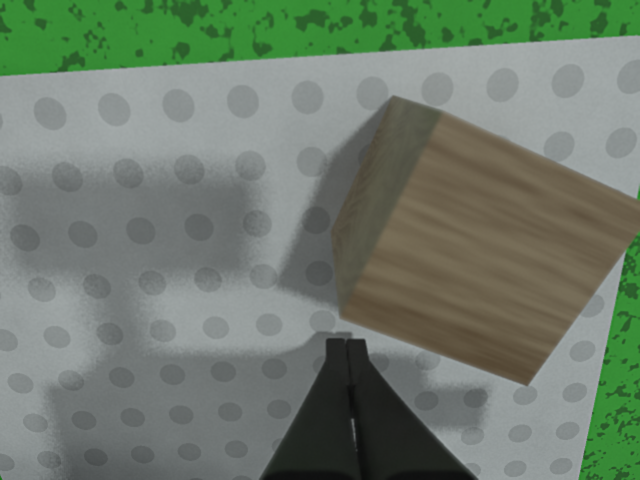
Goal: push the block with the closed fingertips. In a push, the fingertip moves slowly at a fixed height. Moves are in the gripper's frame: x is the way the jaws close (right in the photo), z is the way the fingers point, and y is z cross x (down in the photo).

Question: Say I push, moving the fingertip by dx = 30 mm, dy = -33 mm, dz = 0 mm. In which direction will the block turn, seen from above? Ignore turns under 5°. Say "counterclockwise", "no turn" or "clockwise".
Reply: counterclockwise
